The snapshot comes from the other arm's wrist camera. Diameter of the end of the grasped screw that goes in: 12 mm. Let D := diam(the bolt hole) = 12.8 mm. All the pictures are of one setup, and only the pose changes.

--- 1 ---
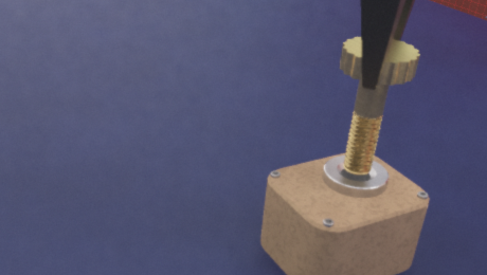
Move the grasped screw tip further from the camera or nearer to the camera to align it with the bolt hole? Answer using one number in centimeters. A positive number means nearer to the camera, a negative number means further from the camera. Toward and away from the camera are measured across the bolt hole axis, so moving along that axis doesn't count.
-0.24

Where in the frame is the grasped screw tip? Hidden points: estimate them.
(356, 168)

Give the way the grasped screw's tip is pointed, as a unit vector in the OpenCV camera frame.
[-0.04, 0.84, 0.54]

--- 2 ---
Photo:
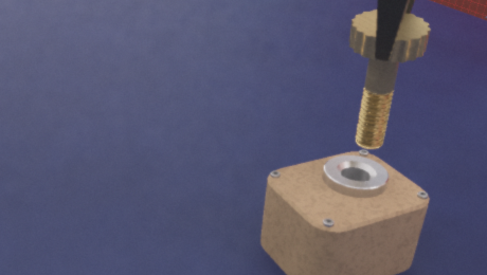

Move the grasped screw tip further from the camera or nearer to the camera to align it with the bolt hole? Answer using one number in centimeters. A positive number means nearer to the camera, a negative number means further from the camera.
0.56

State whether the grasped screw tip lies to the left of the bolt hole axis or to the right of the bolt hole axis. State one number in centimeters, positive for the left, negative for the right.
-0.27

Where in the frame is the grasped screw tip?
(368, 142)

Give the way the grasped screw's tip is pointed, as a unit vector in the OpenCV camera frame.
[0.01, 0.79, 0.61]

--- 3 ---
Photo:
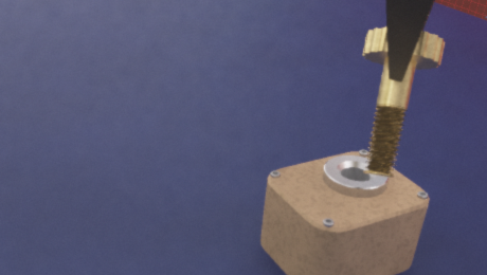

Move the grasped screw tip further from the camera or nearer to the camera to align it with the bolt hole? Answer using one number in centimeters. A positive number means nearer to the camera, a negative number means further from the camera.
-2.54

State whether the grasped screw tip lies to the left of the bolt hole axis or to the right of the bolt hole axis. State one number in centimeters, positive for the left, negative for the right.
-0.87

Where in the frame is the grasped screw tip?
(378, 175)

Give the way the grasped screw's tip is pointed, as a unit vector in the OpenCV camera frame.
[-0.19, 0.98, 0.03]

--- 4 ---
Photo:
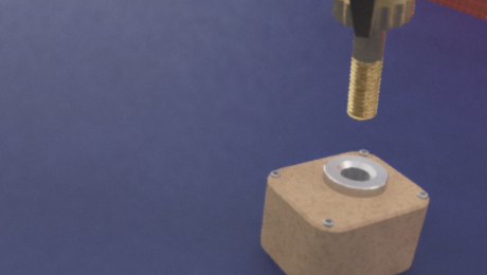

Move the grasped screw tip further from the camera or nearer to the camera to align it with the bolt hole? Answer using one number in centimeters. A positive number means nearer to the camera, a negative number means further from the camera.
0.12

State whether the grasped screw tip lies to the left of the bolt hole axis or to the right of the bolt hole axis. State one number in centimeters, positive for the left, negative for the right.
0.25

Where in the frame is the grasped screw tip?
(361, 112)

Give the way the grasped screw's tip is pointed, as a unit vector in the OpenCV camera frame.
[0.08, 0.74, 0.66]

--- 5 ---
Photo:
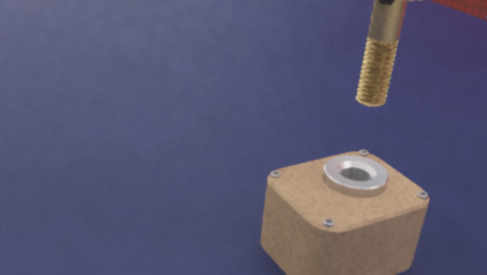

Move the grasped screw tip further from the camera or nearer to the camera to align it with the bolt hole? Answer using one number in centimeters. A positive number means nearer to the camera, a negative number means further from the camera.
0.00

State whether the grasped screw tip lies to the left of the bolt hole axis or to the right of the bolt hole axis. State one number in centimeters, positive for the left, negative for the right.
0.00

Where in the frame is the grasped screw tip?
(370, 100)

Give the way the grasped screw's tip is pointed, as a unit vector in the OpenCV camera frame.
[-0.04, 0.84, 0.54]

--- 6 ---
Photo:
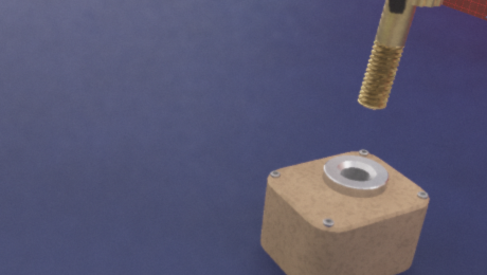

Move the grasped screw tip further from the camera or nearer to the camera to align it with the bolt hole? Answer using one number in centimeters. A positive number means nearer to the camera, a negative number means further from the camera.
0.49

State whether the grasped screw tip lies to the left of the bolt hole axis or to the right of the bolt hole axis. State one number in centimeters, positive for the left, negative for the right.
-0.06

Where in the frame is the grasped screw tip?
(371, 104)

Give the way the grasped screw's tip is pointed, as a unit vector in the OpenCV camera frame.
[-0.13, 0.85, 0.51]

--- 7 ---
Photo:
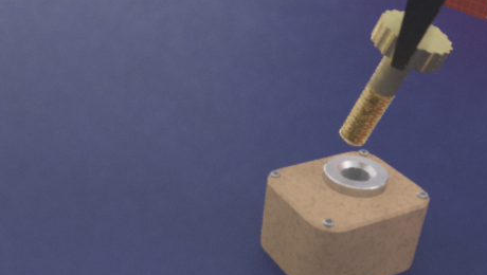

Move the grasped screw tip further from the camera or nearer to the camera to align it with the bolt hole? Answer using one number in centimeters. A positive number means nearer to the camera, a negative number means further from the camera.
0.42

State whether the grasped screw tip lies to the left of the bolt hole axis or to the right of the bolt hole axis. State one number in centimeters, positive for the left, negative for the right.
0.47

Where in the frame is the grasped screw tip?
(351, 137)

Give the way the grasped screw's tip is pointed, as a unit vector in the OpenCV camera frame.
[-0.31, 0.69, 0.65]

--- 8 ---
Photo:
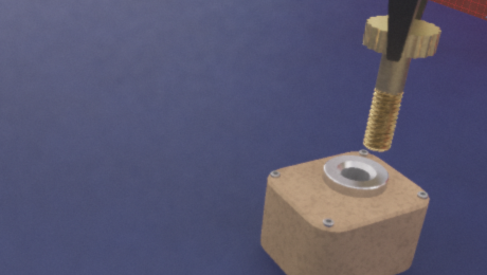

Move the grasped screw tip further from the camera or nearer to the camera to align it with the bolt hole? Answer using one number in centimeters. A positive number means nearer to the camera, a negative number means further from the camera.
1.10

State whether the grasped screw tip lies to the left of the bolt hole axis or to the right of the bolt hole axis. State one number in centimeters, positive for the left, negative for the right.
-0.62

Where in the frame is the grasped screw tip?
(376, 145)

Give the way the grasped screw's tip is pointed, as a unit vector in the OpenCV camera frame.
[-0.06, 0.87, 0.50]
